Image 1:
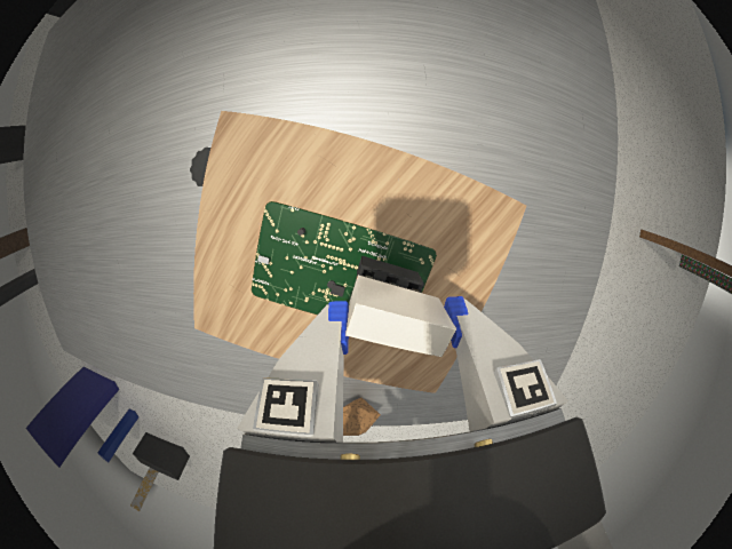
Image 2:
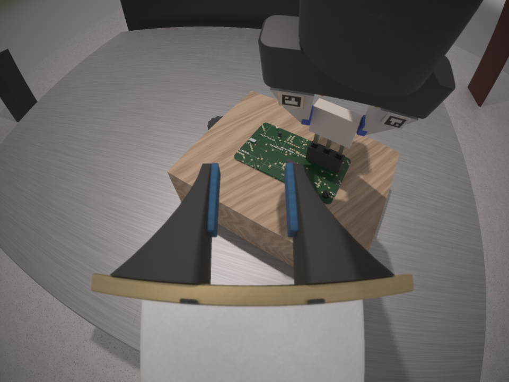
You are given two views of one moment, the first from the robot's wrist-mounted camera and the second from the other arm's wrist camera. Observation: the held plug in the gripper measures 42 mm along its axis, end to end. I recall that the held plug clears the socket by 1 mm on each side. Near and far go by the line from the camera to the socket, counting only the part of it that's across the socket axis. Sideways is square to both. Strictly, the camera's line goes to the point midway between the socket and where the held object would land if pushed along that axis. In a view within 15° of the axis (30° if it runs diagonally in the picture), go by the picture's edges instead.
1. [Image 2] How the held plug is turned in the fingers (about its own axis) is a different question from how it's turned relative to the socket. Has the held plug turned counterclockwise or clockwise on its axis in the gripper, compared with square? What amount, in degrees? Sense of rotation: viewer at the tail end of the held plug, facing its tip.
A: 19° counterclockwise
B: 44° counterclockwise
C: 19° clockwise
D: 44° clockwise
C
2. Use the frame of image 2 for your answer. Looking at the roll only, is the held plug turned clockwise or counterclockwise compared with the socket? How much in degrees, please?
0°
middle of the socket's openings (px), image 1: (390, 283)
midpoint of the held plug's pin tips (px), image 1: (391, 286)
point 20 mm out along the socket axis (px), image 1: (394, 300)
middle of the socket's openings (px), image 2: (326, 150)
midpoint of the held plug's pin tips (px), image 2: (327, 147)
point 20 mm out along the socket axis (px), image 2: (331, 134)
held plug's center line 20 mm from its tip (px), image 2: (332, 131)
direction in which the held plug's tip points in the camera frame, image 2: [0.02, 0.55, 0.84]
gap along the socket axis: 4 mm
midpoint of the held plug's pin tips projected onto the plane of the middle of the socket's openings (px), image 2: (326, 150)
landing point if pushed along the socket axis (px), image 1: (390, 283)
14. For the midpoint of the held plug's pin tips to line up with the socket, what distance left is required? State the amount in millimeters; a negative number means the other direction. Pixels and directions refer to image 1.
0
